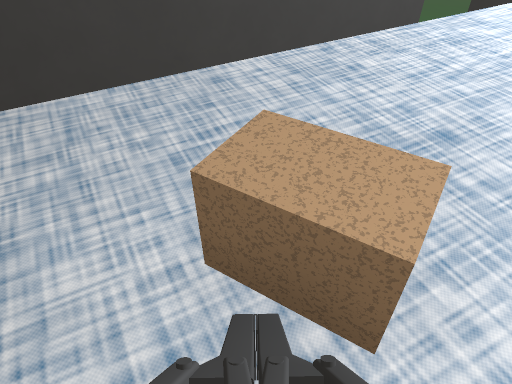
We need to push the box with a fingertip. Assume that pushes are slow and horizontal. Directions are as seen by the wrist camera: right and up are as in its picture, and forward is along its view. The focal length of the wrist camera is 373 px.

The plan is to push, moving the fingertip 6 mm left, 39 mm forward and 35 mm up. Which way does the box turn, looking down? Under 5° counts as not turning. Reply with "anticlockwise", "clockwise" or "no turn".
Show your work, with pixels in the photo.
The push goes from (255, 336) to (243, 240).
In the photo, it goes mostly up.
The center of mass is at (314, 220). Projected to the push's height, it's at (310, 249).
The push's line passes left of the center of mass.
Pushing up, left of the center of mass, turns it clockwise.
Answer: clockwise
